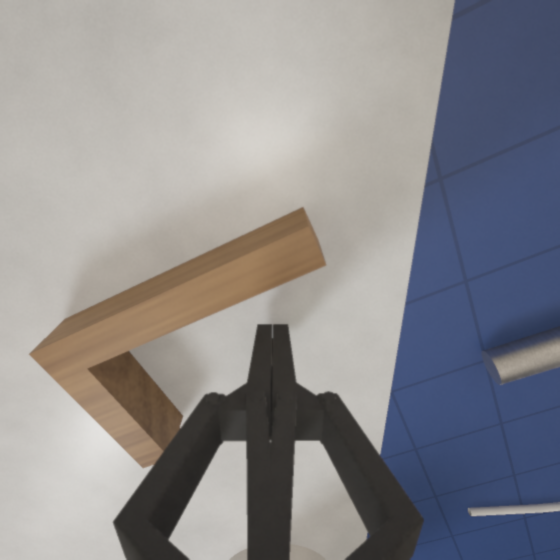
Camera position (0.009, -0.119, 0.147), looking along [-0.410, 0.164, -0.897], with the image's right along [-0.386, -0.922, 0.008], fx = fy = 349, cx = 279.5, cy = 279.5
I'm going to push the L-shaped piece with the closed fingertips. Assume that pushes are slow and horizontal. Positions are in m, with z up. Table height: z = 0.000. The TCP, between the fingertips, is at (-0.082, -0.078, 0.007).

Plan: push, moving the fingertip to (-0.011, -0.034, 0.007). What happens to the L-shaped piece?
It slides, and turns counterclockwise by about 40° (seen from above).
